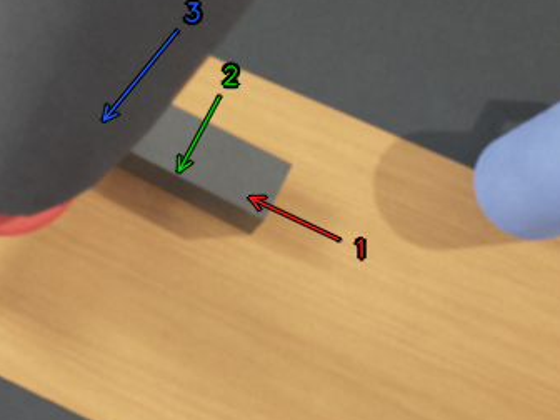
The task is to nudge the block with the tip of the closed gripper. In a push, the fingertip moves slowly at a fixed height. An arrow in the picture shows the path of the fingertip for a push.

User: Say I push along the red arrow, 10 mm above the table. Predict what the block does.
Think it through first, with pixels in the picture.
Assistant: The push goes from [339, 239] to [250, 197].
In the picture, it goes mostly left.
The center of mass is at [190, 161]. Projected to the push's height, it's at [189, 168].
The push's line passes through the center of mass.
Pushing left, through the center of mass, slides it with almost no turn.
Answer: It slides along with almost no turn.
